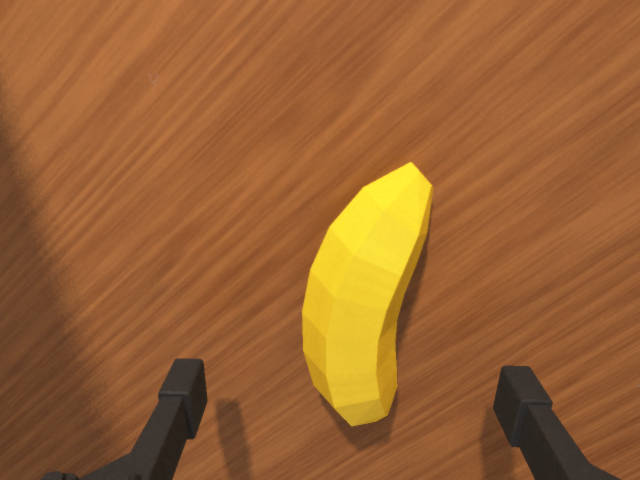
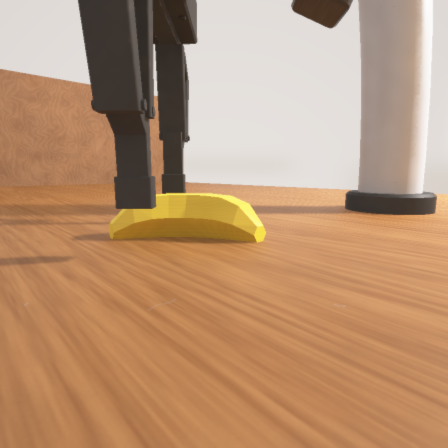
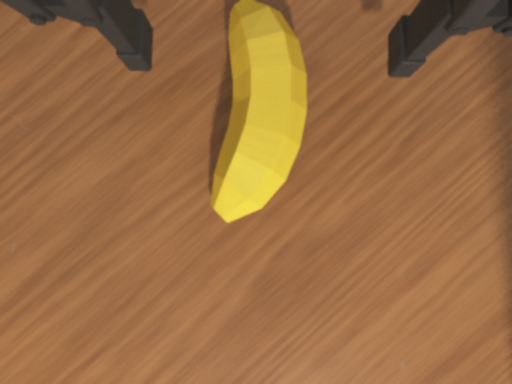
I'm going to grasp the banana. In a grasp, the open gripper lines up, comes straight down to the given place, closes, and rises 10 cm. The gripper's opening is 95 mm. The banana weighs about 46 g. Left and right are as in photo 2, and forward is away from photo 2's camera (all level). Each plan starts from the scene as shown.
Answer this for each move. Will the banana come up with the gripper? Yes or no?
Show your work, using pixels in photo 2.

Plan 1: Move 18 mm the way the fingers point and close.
Open fingertips: [140, 240] and [173, 215]
Their height above the table: 6 mm
Way in: clear.
The fingers overlap it by 21 mm from their tips.
Width at the pads: 33 mm
Once gripped, the pads press on it head-on.
Weight: about 46 g
Center of mass: [188, 216], 19 mm horizontally from the middle of where it's gripped
The pads can hold that.
Answer: Yes

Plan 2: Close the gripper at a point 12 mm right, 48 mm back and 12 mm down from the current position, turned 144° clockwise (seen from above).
Open fingertips: [134, 219] and [215, 248]
Their height above the table: 12 mm
Way in: a finger hits the banana at [145, 197].
Answer: No

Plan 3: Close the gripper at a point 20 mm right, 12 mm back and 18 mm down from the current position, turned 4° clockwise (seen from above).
Open fingertips: [169, 245] and [201, 217]
Their height above the table: 6 mm
Way in: clear.
The fingers overlap it by 21 mm from their tips.
Width at the pads: 32 mm
Once gripped, the pads press on it head-on.
Weight: about 46 g
Center of mass: [188, 216], 4 mm horizontally from the middle of where it's gripped
The pads can hold that.
Answer: Yes
